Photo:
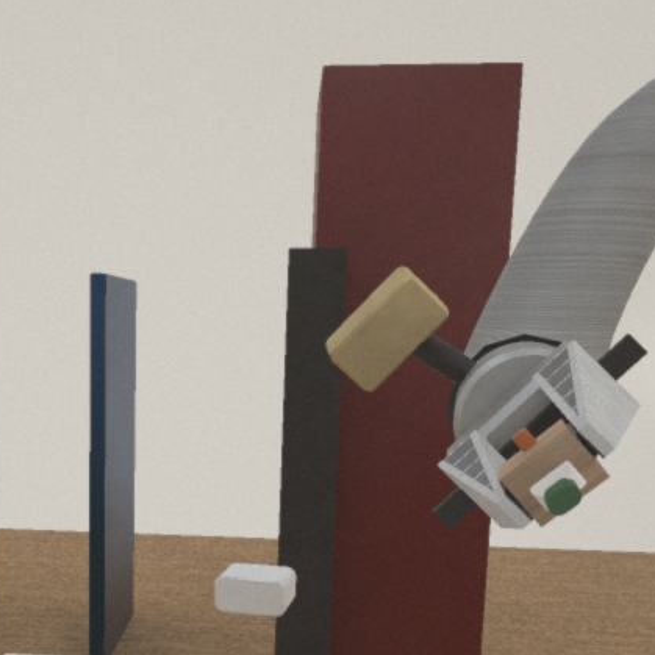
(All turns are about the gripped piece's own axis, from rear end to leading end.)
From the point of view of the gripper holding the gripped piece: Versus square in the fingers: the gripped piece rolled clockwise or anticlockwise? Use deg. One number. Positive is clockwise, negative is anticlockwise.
-5

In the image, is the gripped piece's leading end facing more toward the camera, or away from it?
toward
